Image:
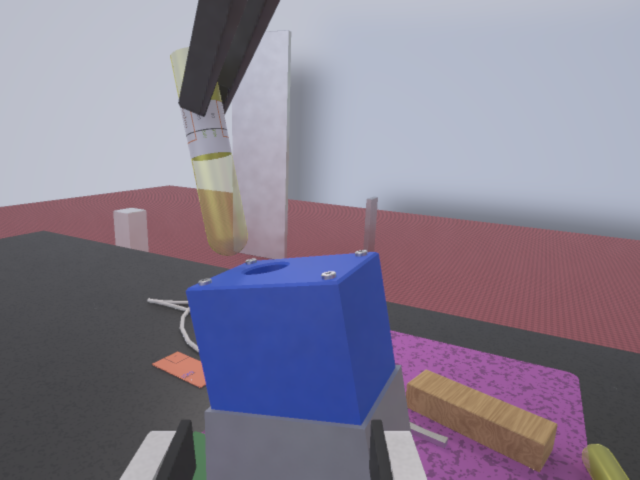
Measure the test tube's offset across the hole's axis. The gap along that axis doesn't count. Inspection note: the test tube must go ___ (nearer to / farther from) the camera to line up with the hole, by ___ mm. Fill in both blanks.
Nearer to, 18.4 mm
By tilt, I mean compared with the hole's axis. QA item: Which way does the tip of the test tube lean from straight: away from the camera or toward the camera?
The tip leans 5° toward the camera.
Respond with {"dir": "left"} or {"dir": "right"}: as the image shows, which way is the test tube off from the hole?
{"dir": "left"}
